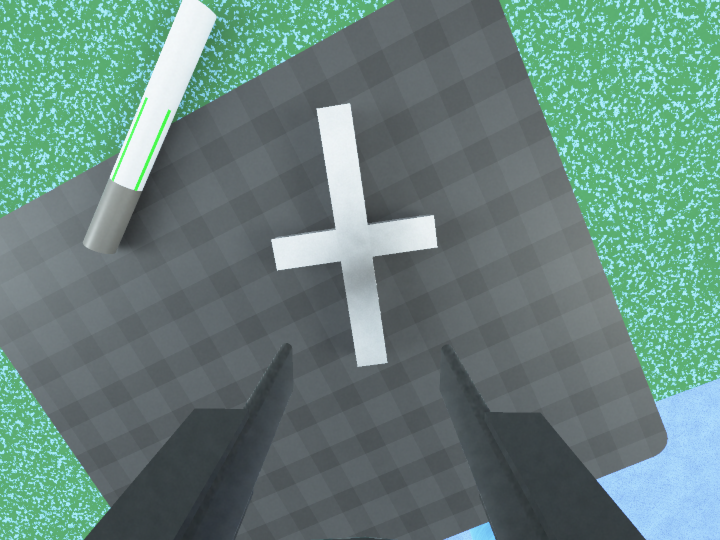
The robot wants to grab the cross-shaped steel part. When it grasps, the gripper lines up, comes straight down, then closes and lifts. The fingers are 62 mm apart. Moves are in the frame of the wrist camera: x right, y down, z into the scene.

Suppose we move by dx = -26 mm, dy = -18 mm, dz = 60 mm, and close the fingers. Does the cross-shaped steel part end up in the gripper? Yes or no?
No
